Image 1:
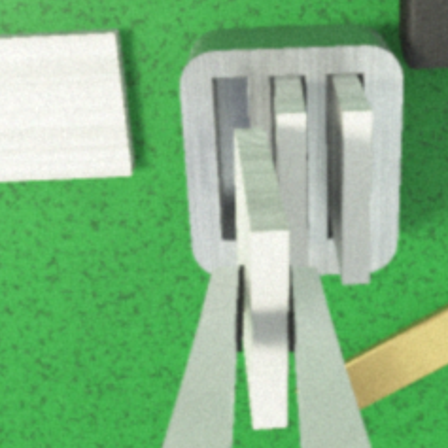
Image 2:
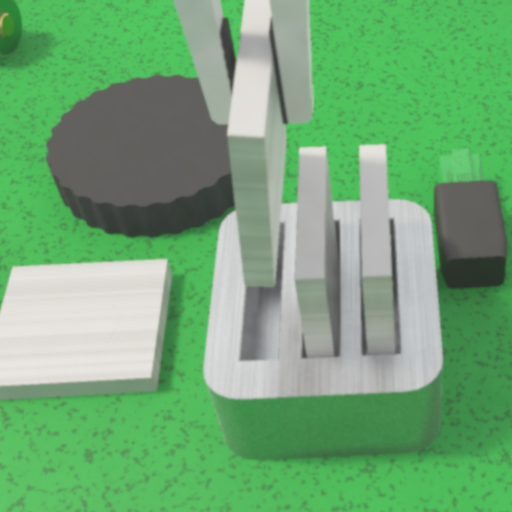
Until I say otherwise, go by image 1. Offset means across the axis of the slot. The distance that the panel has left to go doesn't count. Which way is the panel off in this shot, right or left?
It's off to the right.
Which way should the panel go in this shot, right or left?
It should go left.
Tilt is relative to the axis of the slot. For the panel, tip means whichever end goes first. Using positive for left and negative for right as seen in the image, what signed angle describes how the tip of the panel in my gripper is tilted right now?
6°
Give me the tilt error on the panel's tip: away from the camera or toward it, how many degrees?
Toward the camera, 4°
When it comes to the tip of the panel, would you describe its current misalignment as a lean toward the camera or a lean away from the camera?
Toward
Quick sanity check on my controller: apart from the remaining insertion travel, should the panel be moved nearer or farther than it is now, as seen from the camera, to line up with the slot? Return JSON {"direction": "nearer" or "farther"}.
{"direction": "nearer"}
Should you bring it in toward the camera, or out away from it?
In toward the camera
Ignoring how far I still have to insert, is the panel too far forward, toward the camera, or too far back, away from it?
It's too far back.
